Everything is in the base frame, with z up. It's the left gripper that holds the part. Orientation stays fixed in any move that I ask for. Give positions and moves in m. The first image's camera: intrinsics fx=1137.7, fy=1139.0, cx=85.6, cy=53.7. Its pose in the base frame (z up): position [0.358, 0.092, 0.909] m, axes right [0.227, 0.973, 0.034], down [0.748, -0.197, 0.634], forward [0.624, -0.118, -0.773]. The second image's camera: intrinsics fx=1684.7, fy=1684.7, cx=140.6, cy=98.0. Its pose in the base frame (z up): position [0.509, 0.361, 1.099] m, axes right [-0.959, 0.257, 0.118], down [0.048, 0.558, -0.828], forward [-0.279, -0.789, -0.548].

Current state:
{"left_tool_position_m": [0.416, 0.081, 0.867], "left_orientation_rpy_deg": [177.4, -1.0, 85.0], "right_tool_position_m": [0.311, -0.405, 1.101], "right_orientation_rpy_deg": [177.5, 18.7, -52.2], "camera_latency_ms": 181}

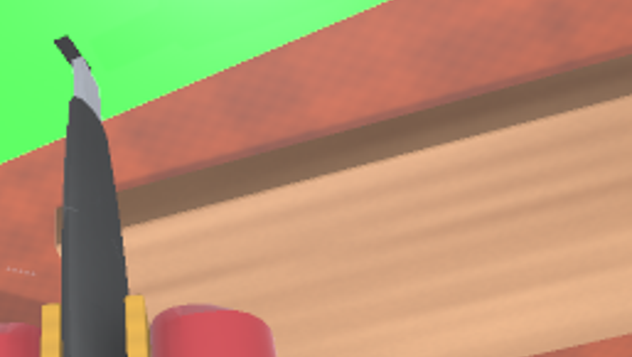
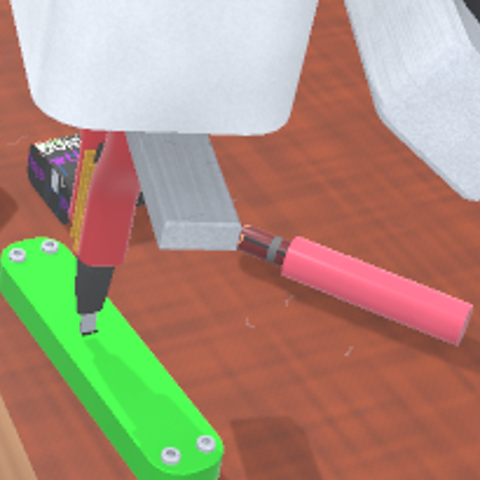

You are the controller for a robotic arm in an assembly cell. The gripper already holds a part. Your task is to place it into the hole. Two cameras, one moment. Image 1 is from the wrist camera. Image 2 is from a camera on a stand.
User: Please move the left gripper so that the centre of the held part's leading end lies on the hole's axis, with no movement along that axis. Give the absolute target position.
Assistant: [0.415, 0.080, 0.867]

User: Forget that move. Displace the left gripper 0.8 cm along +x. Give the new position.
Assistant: [0.424, 0.081, 0.867]

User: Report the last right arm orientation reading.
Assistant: [177.5, 18.7, -52.2]
